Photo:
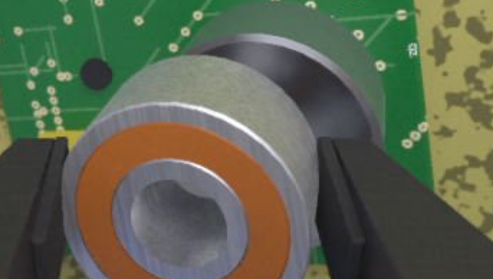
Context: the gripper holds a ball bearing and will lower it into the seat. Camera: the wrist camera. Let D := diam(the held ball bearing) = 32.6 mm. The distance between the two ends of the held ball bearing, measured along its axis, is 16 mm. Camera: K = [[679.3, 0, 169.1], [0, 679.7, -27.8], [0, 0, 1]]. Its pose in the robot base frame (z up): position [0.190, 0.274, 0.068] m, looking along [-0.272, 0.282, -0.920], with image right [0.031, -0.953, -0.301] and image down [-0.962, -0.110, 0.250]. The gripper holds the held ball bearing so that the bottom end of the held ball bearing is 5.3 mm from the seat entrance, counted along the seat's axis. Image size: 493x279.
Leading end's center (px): (205, 160)
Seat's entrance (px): (259, 146)
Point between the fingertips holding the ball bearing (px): (192, 171)
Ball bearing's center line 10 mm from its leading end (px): (189, 198)
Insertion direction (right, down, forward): [0.30, -0.25, 0.92]
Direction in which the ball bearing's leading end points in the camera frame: [0.27, -0.25, 0.93]
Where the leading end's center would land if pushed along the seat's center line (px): (214, 142)
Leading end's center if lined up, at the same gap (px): (252, 164)
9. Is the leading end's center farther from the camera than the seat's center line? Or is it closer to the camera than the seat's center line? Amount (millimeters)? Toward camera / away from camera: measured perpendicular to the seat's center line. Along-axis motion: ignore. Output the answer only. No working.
2.8 mm farther
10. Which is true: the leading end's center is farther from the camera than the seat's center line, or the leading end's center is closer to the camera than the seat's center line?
Farther
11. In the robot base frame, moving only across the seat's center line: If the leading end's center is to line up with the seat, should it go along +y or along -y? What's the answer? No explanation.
-y
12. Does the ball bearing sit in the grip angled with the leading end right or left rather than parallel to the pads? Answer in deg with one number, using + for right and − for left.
+15.5
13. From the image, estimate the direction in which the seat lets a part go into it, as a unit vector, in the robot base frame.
[0.00, 0.00, -1.00]
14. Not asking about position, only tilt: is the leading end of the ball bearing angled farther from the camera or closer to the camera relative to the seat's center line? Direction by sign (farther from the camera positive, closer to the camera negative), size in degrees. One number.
+1.1
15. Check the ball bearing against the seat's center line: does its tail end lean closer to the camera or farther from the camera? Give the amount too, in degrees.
1.1° closer
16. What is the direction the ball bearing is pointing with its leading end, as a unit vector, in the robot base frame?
[-0.01, 0.04, -1.00]
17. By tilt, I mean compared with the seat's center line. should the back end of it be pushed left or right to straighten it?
left
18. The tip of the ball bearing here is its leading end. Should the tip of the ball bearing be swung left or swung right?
It should be swung right.
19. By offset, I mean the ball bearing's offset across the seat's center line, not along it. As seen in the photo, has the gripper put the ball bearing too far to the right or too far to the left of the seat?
It has put it too far to the left.
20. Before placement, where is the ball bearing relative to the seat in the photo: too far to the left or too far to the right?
It's too far to the left.
